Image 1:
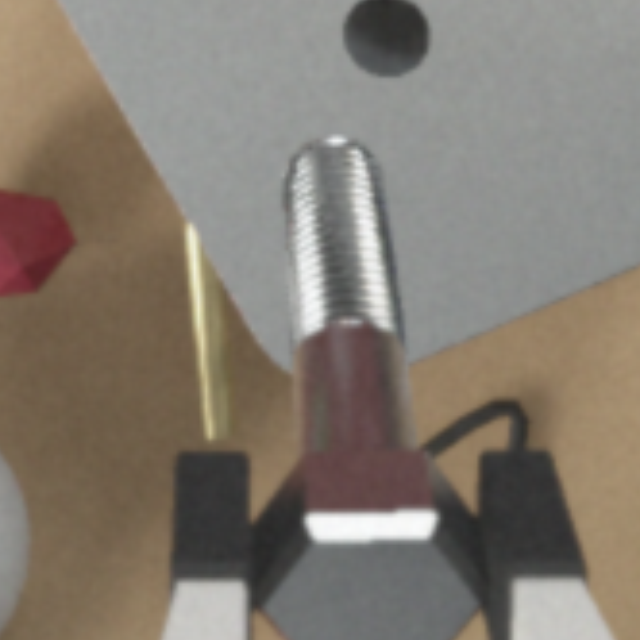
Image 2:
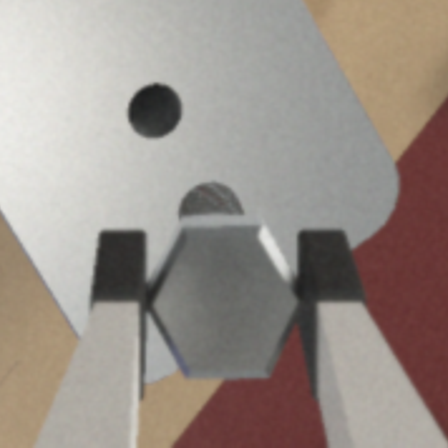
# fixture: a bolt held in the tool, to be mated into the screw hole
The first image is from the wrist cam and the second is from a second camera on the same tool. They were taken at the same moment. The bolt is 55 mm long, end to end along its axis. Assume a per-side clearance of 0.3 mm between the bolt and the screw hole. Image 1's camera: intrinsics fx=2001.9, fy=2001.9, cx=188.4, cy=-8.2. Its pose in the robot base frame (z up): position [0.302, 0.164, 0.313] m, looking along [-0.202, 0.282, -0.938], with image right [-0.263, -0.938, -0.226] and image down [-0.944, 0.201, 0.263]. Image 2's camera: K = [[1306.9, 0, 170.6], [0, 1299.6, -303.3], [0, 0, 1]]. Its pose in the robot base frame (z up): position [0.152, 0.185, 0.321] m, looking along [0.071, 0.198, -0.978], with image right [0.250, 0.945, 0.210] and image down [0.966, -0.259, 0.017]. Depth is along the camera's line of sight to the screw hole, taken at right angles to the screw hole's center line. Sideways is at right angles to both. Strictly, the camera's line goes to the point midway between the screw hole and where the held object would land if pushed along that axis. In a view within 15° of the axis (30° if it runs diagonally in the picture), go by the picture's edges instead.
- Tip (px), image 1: [332, 176]
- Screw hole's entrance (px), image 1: [386, 35]
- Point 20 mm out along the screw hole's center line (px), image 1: [362, 87]
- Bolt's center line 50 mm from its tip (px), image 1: [366, 554]
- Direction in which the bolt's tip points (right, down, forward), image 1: [0.01, -0.48, 0.87]
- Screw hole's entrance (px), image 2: [155, 111]
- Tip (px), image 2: [210, 215]
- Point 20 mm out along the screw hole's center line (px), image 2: [178, 149]
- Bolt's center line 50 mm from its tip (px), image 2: [223, 292]
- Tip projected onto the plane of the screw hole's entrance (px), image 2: [148, 111]
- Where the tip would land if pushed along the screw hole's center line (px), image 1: [396, 36]
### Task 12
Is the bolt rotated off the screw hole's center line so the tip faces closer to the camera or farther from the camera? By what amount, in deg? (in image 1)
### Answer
Closer, 8.1°
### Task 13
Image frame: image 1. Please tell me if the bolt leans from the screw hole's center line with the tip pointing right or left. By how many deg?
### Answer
Left, 16.2°
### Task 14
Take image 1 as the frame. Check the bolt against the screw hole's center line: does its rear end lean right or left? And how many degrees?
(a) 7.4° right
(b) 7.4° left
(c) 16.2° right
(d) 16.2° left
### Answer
c
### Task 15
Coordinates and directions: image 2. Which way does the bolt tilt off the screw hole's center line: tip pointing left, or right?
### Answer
Right
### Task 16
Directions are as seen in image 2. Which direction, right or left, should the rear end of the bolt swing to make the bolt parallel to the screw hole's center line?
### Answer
Right
